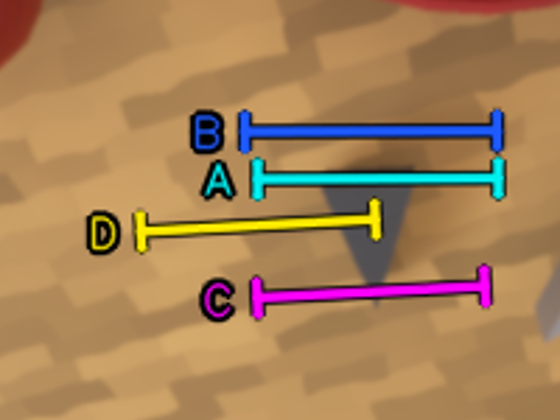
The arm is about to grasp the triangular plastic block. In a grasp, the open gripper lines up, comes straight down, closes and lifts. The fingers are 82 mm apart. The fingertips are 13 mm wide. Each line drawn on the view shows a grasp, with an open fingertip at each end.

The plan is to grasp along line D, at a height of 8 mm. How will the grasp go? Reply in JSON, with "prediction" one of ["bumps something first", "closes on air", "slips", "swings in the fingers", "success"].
{"prediction": "bumps something first"}
